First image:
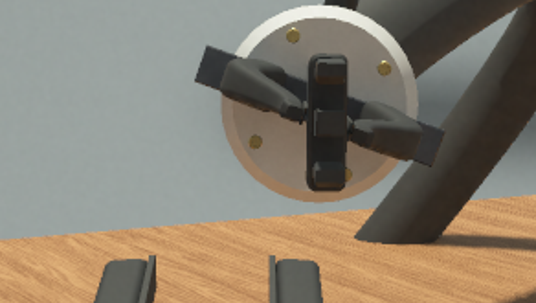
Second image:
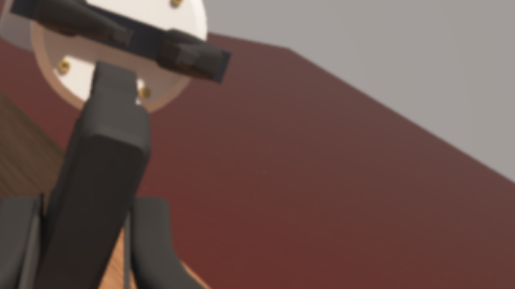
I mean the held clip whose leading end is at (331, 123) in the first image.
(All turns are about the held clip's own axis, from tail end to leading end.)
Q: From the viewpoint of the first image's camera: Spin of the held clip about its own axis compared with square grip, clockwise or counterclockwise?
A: counterclockwise
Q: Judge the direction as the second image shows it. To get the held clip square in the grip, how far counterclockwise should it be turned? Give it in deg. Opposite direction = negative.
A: 19
